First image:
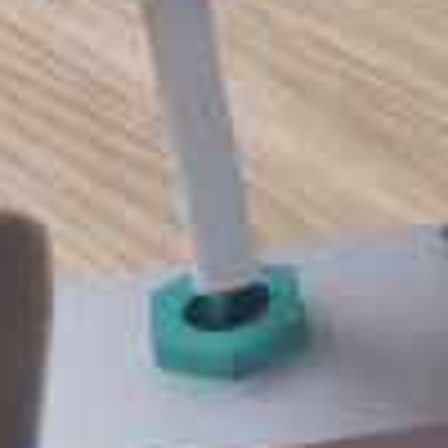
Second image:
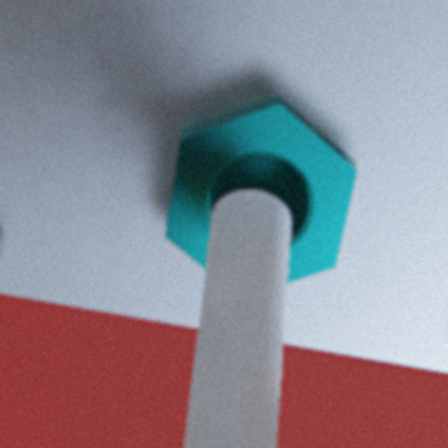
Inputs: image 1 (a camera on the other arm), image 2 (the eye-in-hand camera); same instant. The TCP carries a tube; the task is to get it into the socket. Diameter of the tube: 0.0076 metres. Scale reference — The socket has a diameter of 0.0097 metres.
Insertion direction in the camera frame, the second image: [0.00, -0.42, 0.91]
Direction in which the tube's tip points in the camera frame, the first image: [0.18, 0.98, 0.00]
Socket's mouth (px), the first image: (225, 304)
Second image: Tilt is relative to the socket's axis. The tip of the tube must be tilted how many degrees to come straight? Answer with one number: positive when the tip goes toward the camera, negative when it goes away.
-24°
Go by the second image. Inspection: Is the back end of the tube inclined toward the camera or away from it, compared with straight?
The back end is inclined 24° away from the camera.
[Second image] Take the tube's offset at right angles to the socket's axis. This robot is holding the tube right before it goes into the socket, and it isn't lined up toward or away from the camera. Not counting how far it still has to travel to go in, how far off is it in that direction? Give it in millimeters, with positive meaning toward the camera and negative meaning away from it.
-1.1 mm
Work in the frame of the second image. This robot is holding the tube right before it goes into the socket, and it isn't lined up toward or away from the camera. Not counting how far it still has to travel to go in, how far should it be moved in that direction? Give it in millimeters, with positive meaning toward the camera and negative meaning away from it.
+1.1 mm
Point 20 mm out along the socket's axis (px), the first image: (194, 153)
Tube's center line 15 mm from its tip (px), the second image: (240, 333)
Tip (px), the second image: (251, 220)
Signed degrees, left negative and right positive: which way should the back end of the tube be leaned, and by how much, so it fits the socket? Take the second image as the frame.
+4°
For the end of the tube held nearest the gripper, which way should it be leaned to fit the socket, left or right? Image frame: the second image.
right
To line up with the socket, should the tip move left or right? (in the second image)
Right
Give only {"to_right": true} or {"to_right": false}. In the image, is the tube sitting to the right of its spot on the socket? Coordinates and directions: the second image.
{"to_right": false}
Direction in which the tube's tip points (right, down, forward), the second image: [0.06, -0.75, 0.66]
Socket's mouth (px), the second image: (259, 204)
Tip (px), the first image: (227, 284)
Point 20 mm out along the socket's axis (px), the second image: (261, 275)
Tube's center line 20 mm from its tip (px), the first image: (195, 110)
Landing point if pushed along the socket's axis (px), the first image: (230, 297)
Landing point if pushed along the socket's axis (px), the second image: (251, 215)
